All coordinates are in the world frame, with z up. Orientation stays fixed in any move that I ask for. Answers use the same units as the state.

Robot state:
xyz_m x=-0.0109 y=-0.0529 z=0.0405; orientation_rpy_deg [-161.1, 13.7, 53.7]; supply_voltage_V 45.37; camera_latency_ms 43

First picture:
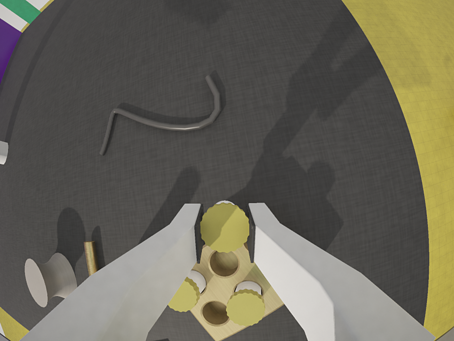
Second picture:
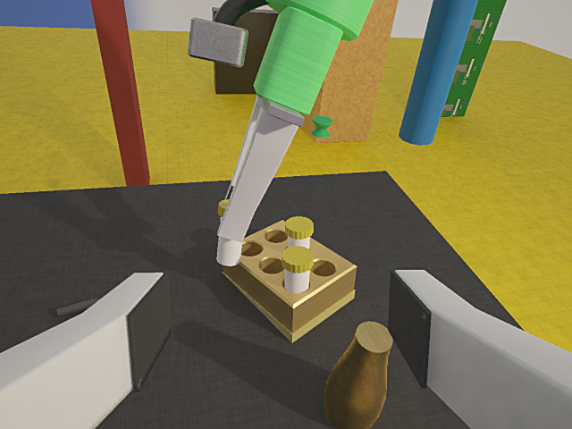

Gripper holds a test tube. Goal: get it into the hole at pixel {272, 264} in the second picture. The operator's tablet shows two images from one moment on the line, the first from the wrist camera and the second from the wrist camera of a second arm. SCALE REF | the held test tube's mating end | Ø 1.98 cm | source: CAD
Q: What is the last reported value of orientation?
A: [-161.1, 13.7, 53.7]
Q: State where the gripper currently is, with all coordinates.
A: x=-0.0109 y=-0.0529 z=0.0405
